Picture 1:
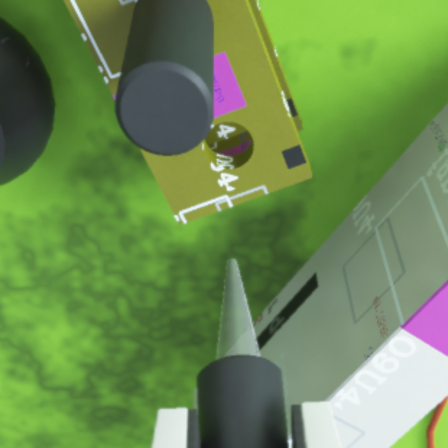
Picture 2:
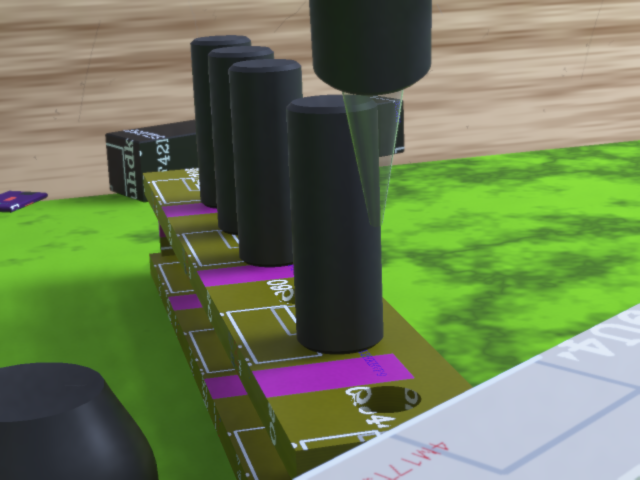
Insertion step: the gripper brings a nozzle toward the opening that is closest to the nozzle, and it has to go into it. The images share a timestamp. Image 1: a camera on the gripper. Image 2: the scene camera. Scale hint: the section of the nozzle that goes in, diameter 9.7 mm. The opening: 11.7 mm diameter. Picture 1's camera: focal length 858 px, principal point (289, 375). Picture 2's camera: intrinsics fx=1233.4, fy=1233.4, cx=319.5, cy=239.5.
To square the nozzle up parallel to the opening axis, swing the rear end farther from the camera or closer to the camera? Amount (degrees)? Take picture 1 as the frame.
closer, 21°

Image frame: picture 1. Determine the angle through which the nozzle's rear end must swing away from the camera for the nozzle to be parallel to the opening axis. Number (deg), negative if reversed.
-21

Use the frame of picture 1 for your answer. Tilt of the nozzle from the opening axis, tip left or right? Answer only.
left

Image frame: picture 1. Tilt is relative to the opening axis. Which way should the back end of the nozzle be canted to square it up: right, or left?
It should be canted left.

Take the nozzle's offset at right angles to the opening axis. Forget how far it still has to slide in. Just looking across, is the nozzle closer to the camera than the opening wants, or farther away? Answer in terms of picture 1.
farther away

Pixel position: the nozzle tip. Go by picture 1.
(231, 261)

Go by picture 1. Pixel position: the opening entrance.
(228, 145)

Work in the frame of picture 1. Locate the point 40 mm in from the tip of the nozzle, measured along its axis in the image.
(243, 436)

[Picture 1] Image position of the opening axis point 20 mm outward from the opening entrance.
(230, 187)

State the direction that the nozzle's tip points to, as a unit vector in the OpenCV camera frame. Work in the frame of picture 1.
[-0.09, -0.88, 0.47]

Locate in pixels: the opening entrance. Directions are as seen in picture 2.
(386, 399)

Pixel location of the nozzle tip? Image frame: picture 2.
(376, 223)

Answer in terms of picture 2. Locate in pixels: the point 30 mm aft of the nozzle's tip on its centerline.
(371, 48)

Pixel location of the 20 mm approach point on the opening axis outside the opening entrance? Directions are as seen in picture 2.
(383, 285)

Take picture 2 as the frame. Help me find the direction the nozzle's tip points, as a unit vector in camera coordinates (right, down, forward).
[0.05, 0.80, 0.60]

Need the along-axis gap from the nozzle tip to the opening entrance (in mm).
33.2 mm

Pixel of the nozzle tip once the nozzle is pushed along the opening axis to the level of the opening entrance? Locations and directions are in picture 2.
(381, 423)

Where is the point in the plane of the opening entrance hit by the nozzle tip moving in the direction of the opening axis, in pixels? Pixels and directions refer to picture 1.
(229, 185)

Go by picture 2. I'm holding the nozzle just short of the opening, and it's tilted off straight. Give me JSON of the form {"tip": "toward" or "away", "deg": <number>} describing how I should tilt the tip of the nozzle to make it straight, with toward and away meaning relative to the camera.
{"tip": "toward", "deg": 21}

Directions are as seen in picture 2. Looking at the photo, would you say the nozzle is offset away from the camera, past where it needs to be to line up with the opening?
No

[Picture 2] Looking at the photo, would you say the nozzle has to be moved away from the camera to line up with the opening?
Yes
